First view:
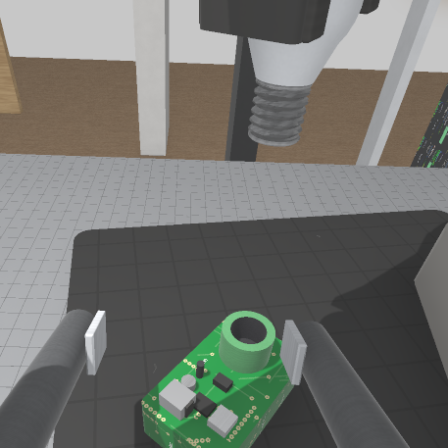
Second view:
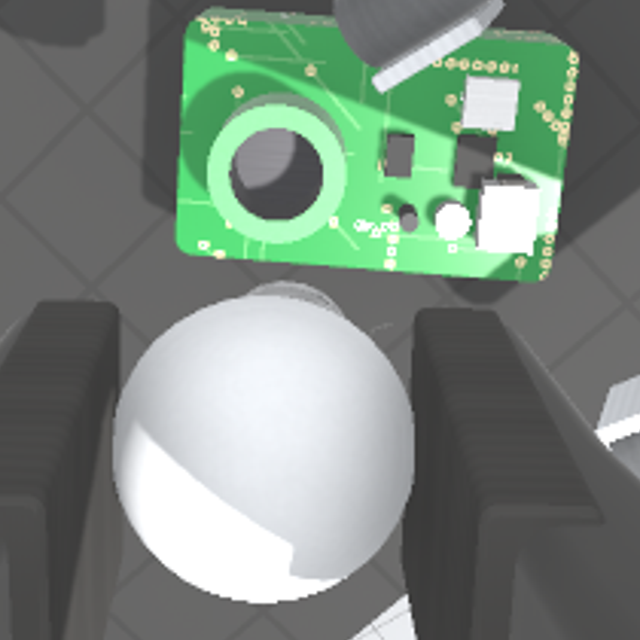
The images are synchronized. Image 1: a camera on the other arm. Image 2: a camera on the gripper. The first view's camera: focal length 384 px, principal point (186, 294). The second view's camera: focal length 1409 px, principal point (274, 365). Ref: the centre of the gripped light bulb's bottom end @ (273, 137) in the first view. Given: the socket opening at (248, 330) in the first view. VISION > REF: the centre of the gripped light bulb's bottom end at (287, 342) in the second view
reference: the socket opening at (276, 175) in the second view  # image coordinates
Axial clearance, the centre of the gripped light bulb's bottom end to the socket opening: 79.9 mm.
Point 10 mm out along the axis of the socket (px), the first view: (252, 313)
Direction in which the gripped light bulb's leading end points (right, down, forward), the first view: [-0.04, 0.74, 0.67]
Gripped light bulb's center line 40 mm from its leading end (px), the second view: (253, 494)
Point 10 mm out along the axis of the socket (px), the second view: (273, 187)
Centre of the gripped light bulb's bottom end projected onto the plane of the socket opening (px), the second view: (308, 192)
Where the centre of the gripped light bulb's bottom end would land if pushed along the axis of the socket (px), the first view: (236, 334)
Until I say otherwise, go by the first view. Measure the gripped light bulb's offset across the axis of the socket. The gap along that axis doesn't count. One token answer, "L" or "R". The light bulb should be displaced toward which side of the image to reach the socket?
R
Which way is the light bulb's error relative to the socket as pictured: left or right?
Left
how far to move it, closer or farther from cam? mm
farther, 4 mm
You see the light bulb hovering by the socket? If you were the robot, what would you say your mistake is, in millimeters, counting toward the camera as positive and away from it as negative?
+4 mm
